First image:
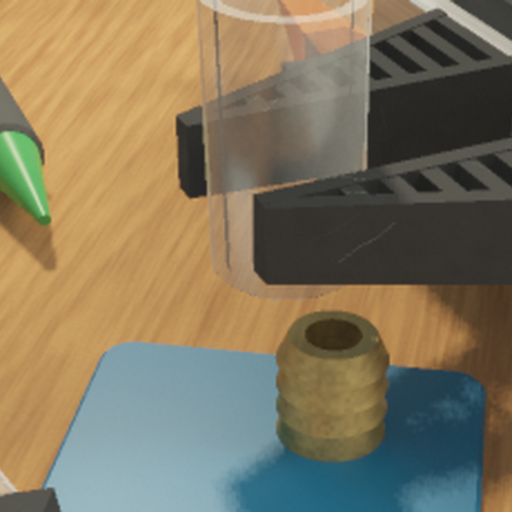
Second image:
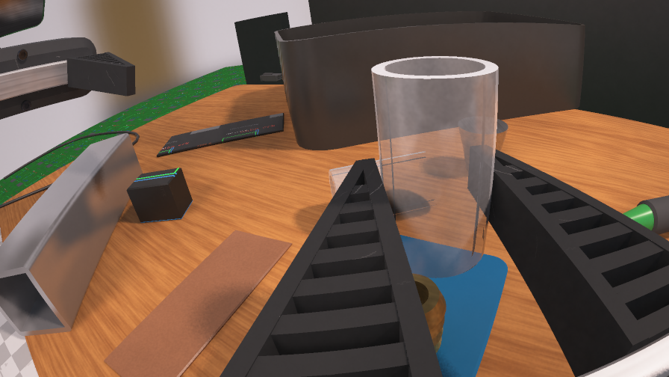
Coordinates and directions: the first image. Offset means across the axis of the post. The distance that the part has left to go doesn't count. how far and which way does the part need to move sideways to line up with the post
6.6 mm right
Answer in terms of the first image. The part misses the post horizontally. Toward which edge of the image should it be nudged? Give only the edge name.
right
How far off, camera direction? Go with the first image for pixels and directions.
3.7 mm too far from the camera.
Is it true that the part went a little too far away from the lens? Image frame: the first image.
Yes
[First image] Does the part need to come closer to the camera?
Yes.
